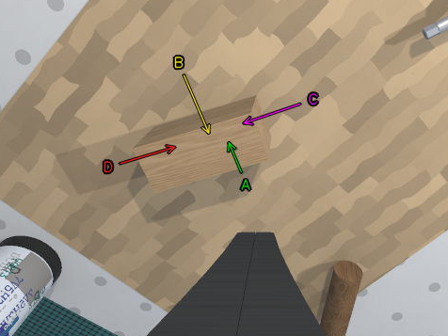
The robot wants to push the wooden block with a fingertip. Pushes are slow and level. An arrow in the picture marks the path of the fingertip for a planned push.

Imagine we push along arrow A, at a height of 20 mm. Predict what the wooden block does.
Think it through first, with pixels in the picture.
The push goes from (241, 172) to (229, 143).
In the picture, it goes mostly up.
The center of mass is at (207, 142).
The push's line passes right of the center of mass.
Pushing up, right of the center of mass, turns it counterclockwise.
Answer: It slides, and turns counterclockwise by about 15° (seen from above).
